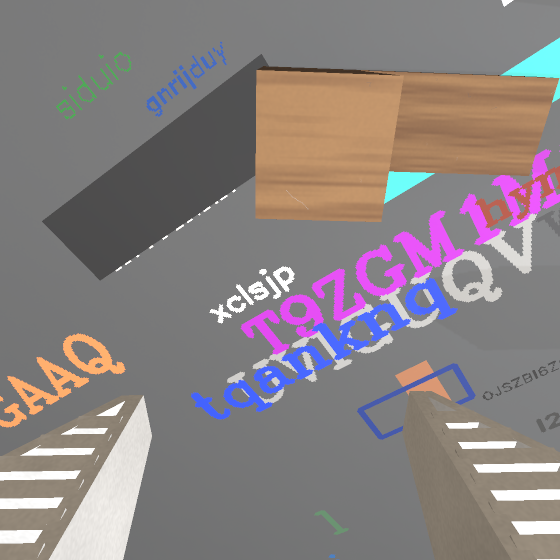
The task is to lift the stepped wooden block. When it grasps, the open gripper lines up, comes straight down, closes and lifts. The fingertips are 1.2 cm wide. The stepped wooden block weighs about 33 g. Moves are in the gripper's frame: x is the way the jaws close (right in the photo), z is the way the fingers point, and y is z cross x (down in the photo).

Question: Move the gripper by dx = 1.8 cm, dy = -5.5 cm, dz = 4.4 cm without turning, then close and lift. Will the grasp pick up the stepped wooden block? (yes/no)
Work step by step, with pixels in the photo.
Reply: Open fingertips: [233, 125] and [456, 124]
Their height above the table: 2.4 cm
Way in: clear.
The fingers overlap it by 3.3 cm from their tips.
Width at the pads: 2.5 cm
Once gripped, the pads press on it head-on.
Weight: about 33 g
Center of mass: [356, 127], 1.3 cm horizontally from the middle of where it's gripped
The pads can hold that.
Answer: yes

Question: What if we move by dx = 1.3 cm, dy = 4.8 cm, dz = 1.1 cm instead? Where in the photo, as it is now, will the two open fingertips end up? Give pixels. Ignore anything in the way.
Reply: [226, 504] and [417, 501]
